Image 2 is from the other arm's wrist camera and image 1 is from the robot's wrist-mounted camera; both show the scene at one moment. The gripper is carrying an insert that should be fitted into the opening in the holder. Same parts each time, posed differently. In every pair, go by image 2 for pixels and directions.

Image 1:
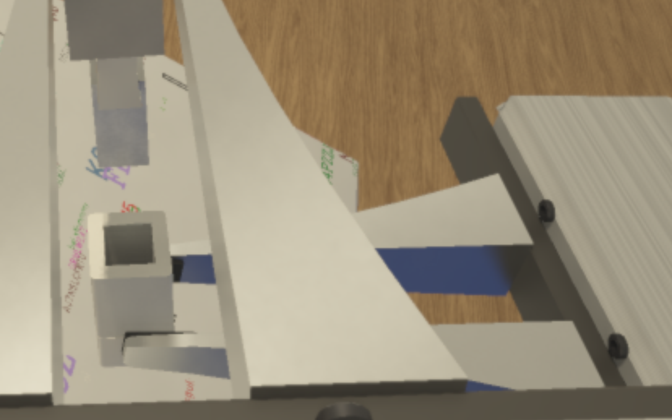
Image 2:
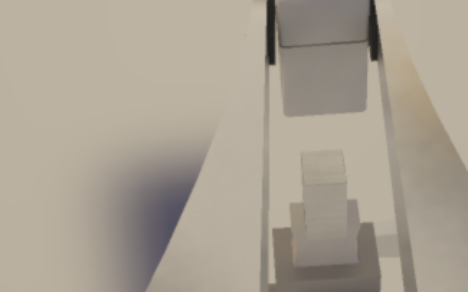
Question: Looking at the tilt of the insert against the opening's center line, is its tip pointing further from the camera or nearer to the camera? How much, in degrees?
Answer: 0 degrees

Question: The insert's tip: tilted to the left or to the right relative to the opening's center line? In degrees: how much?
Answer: 0 degrees

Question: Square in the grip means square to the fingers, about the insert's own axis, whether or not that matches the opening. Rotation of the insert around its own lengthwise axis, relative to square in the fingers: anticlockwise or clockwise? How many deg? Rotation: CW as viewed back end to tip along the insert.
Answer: 0 degrees

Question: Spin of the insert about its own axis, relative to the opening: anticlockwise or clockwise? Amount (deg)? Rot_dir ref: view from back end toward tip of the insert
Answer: 0 degrees

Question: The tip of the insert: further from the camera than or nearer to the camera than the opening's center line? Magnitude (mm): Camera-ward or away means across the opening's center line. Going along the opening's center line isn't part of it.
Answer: 0.0 mm

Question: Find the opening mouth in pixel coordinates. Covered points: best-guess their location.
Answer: (321, 82)

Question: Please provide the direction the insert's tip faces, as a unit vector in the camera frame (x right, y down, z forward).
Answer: [-0.09, -0.70, -0.71]

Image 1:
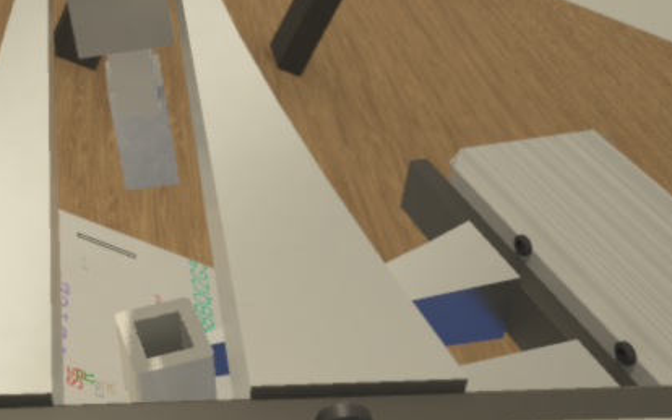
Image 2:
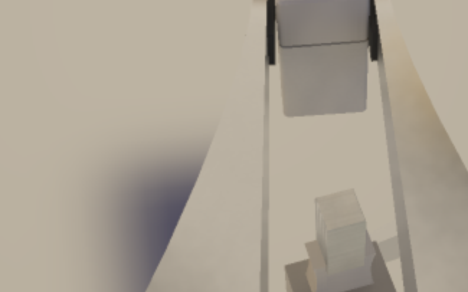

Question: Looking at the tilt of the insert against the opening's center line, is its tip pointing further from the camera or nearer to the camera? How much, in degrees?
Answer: 3 degrees nearer

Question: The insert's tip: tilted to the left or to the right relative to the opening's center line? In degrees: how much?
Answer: 0 degrees

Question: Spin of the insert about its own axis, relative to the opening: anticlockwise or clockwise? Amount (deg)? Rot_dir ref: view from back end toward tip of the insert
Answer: 13 degrees clockwise

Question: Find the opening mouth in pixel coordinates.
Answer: (321, 82)

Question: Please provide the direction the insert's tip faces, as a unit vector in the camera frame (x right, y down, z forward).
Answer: [-0.09, -0.66, -0.75]

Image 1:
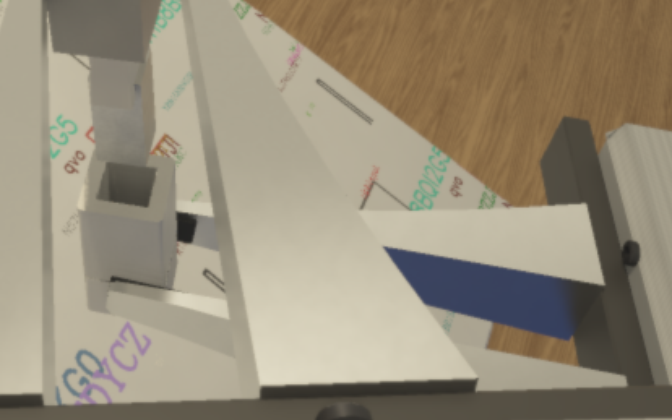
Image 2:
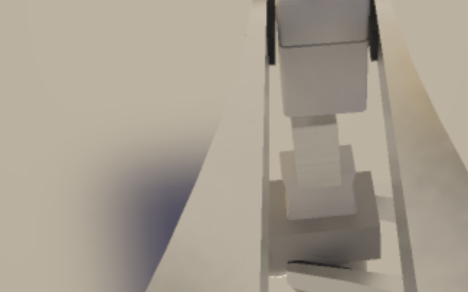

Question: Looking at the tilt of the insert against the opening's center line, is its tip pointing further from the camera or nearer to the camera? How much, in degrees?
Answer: 1 degree nearer

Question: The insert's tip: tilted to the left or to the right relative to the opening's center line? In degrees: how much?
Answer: 2 degrees left

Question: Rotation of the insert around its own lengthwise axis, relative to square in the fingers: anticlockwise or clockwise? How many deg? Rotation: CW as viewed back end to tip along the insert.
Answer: 16 degrees clockwise

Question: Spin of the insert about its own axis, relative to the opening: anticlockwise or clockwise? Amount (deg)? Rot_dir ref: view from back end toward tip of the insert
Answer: 1 degree clockwise

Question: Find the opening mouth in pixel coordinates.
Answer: (321, 82)

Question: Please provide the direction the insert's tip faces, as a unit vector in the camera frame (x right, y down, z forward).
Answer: [-0.13, -0.69, -0.71]

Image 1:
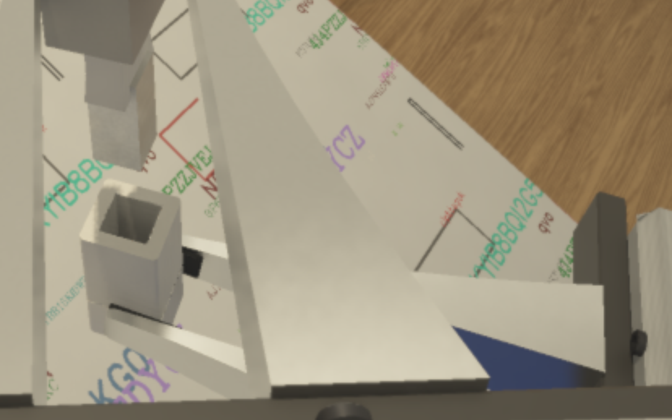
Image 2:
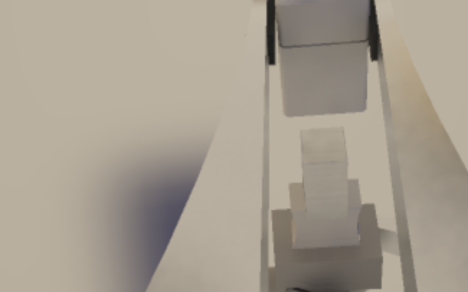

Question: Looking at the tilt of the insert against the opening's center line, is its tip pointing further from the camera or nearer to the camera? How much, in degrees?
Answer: 0 degrees

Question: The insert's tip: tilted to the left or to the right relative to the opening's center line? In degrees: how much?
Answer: 0 degrees

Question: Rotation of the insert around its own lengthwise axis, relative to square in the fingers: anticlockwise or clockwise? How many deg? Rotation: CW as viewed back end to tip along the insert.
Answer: 23 degrees clockwise

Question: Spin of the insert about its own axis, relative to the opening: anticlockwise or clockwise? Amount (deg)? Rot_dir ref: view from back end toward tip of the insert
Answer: 0 degrees

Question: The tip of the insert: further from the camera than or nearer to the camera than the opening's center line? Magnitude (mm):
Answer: 0.0 mm

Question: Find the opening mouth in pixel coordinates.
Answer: (321, 82)

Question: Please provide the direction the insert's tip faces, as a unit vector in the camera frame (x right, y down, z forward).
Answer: [-0.09, -0.70, -0.71]
